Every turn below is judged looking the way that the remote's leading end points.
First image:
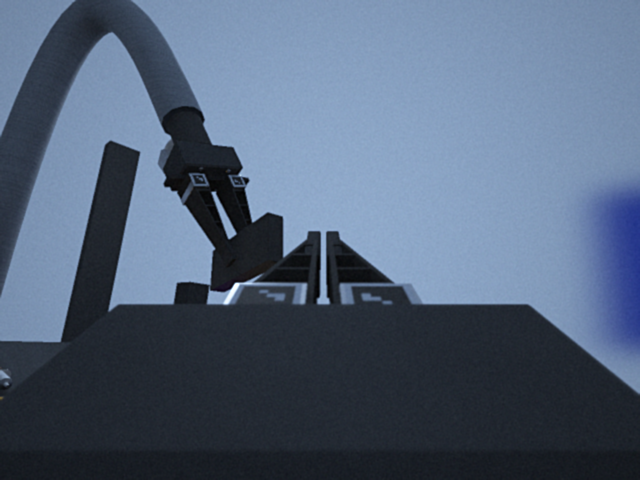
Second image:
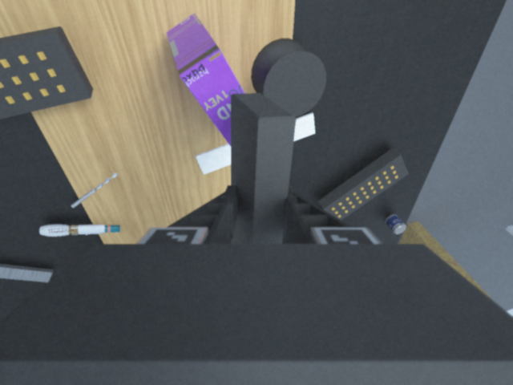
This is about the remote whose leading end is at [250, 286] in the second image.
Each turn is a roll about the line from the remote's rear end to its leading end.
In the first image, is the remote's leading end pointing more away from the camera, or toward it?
Toward
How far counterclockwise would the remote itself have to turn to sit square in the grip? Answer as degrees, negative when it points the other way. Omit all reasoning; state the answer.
-18
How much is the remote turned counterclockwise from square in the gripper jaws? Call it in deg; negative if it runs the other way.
18
